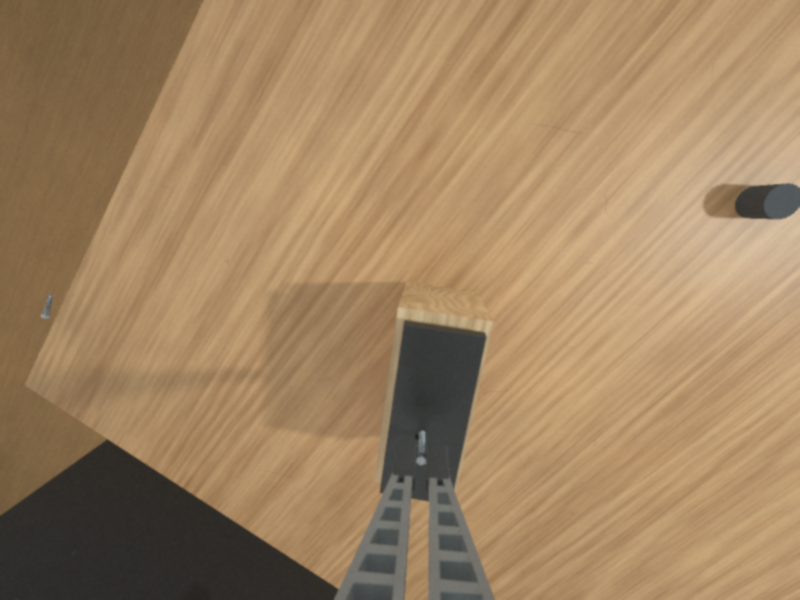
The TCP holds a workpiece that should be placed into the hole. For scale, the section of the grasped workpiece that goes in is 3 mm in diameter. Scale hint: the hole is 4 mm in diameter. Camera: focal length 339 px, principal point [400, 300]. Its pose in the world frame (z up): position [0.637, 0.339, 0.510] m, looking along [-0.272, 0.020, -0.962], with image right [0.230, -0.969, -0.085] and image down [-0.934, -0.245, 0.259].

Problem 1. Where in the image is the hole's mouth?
[418, 437]
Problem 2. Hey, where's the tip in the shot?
[422, 433]
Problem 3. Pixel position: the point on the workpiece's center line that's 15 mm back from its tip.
[421, 453]
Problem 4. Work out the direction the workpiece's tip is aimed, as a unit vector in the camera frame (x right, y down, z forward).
[0.09, -0.26, 0.96]
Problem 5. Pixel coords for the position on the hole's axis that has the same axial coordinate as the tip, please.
[418, 438]
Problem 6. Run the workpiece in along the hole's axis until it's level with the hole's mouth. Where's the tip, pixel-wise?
[422, 431]
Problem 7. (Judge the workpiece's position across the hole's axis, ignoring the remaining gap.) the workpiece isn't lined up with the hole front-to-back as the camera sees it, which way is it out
forward, toward the camera
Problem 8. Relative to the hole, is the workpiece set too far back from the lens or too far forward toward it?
Too far forward toward the lens, 3 mm.
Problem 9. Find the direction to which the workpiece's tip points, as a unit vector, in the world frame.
[0.00, 0.00, -1.00]
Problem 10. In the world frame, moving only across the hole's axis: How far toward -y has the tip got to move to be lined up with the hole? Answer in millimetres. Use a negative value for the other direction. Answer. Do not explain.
-1
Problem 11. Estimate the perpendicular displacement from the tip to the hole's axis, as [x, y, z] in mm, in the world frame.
[-3.6, 1.0, 0.0]
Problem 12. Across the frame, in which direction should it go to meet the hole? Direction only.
left
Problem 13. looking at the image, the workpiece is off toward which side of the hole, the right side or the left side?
the right side
